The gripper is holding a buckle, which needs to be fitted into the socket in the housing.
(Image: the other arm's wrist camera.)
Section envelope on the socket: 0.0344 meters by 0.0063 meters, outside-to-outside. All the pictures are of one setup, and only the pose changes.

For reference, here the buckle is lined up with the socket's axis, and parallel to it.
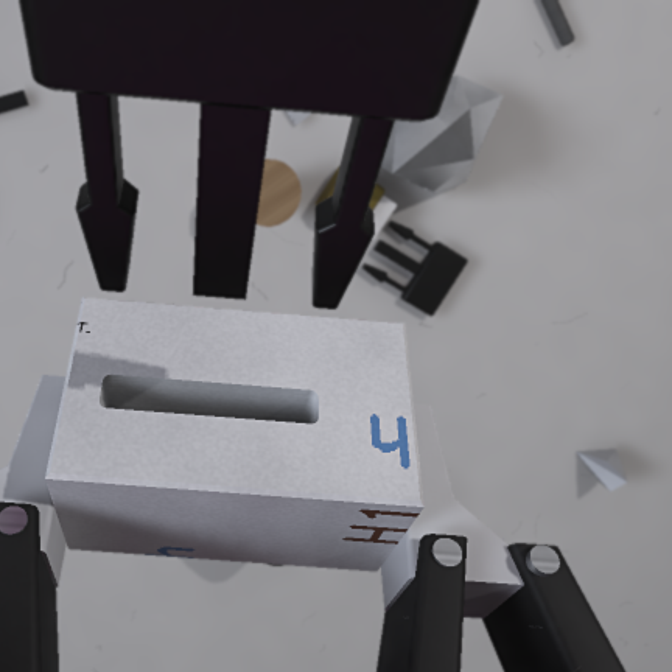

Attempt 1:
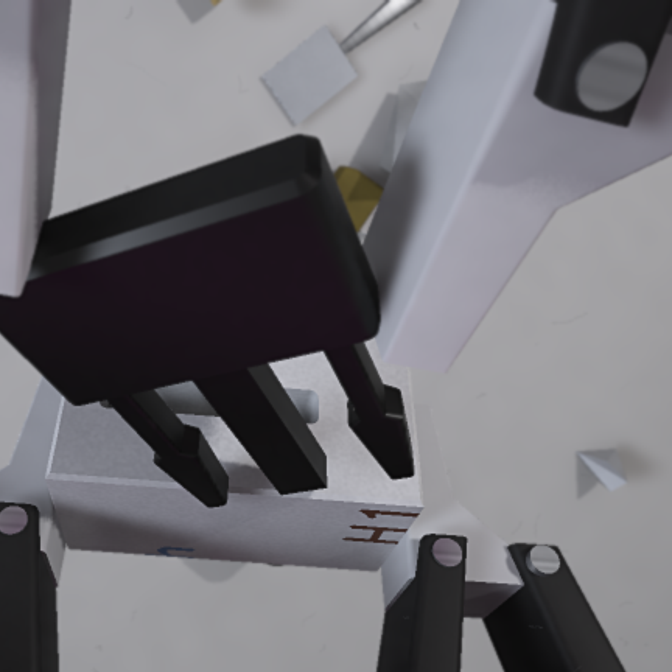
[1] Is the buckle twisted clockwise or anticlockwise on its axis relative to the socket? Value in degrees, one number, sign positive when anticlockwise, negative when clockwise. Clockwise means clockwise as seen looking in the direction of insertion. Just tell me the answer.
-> 0
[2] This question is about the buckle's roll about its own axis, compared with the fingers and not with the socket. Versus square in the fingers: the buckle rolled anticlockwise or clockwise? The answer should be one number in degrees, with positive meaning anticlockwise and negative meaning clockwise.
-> -2
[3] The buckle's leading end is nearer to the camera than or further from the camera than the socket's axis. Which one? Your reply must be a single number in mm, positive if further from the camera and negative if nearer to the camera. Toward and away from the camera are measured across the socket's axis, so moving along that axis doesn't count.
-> -13.8
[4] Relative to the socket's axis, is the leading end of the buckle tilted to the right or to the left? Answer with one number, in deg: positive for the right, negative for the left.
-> +29
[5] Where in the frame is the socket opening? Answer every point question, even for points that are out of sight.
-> (210, 398)

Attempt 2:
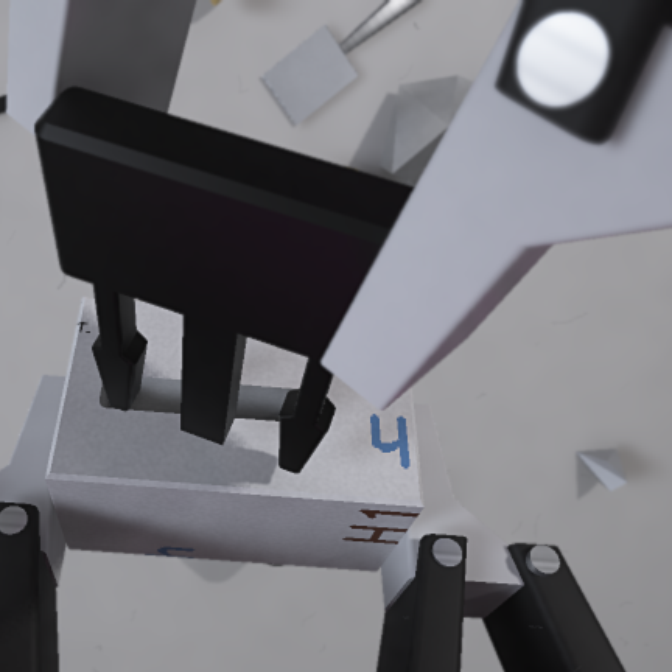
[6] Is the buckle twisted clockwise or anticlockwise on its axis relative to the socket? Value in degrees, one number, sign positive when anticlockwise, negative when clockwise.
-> -18
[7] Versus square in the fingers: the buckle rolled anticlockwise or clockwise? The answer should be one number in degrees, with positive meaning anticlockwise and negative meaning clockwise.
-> +23
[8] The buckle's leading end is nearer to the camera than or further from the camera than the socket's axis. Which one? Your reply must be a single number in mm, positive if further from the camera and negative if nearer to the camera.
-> -7.6
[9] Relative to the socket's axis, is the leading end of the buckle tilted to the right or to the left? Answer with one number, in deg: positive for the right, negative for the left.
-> 0
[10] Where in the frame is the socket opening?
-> (210, 398)

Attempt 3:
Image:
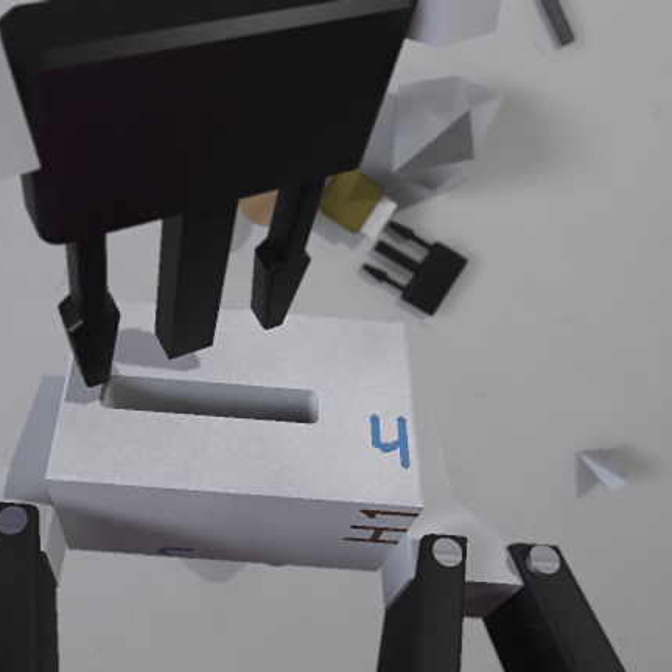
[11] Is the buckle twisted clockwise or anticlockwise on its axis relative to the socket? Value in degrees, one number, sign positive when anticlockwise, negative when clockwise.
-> +29
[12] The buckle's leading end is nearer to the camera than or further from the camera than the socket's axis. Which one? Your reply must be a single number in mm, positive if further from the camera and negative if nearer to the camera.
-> -0.2
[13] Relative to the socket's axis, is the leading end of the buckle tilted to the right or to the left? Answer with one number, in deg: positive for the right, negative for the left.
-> -3
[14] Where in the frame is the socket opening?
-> (210, 398)

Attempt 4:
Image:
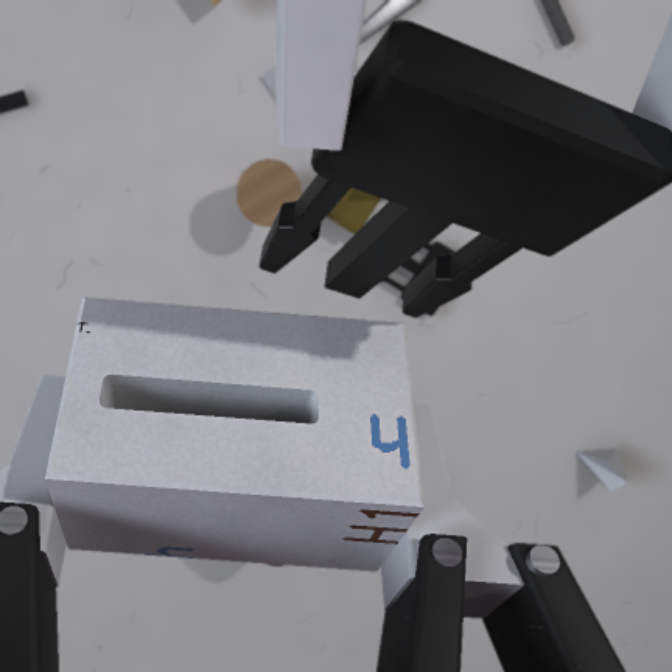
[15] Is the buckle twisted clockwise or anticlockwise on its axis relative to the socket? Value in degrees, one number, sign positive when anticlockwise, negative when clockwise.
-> -5
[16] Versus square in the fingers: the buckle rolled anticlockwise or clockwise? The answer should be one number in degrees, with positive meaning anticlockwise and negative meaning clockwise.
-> -6
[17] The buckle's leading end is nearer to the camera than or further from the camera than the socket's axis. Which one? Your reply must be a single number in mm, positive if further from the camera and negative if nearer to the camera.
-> +25.4
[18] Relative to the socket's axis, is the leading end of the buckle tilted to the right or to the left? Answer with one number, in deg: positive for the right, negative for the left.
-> -17
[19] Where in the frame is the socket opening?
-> (210, 398)

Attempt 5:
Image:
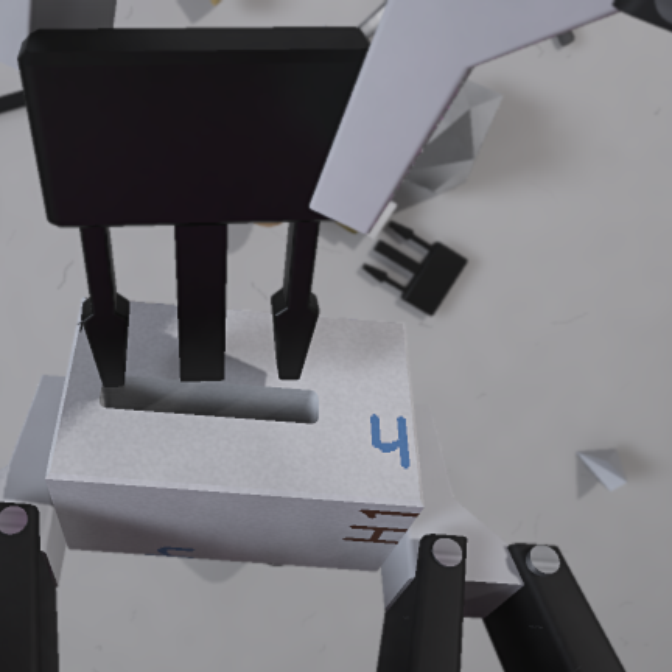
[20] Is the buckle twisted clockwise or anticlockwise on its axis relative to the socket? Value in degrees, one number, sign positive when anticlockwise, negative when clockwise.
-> +6
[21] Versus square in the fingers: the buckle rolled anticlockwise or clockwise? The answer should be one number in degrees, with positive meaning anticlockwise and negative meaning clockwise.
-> +30
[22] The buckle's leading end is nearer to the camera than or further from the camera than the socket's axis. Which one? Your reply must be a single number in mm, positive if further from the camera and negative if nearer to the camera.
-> +1.5
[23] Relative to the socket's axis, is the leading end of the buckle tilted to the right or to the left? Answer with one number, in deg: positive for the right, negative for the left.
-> +3
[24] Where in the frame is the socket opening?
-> (210, 398)

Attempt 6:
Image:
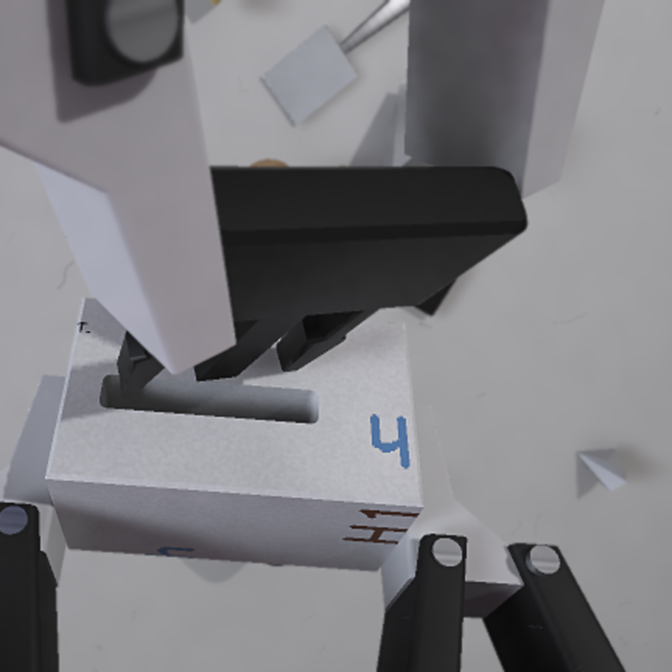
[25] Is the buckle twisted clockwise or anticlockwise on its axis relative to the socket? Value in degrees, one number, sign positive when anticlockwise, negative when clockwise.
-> +19
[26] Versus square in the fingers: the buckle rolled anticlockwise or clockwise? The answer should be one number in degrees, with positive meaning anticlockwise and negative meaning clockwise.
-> -18
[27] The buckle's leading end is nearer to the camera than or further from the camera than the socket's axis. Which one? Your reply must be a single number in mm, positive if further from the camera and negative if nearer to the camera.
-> +3.6
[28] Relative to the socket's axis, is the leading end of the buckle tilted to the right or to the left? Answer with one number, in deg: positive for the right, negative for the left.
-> -17
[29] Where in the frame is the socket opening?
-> (210, 398)

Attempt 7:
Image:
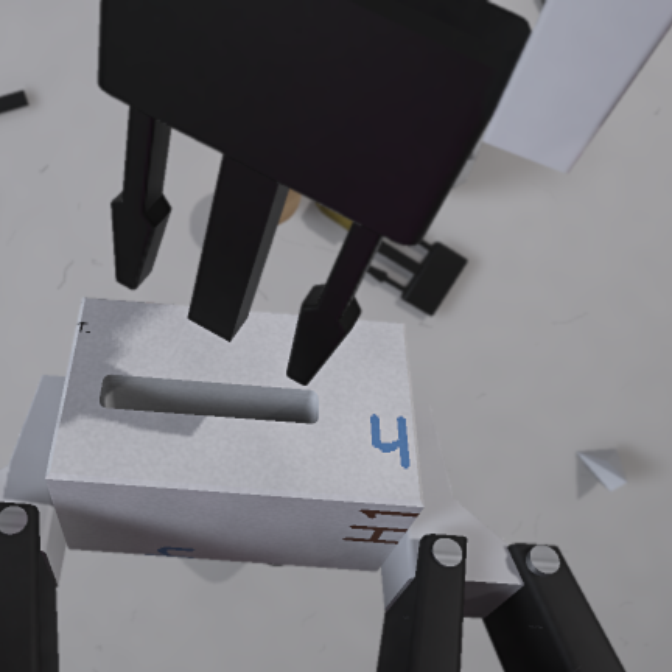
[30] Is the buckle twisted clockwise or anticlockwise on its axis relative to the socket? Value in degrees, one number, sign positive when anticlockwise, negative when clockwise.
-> -26
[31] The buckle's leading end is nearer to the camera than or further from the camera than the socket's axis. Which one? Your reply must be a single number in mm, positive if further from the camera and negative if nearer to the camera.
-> +0.2
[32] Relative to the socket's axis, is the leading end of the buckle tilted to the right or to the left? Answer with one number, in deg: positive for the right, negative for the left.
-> -6
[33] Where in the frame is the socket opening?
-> (210, 398)
